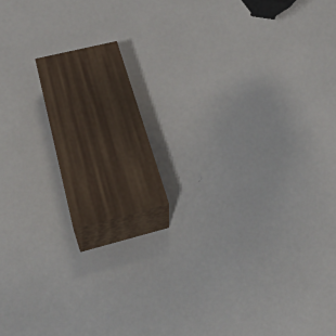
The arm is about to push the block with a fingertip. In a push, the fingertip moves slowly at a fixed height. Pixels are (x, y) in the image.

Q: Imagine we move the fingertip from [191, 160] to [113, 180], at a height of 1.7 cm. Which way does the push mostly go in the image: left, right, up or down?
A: left

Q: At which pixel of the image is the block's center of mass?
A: [99, 140]

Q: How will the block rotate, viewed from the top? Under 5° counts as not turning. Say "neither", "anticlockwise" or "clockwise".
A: clockwise
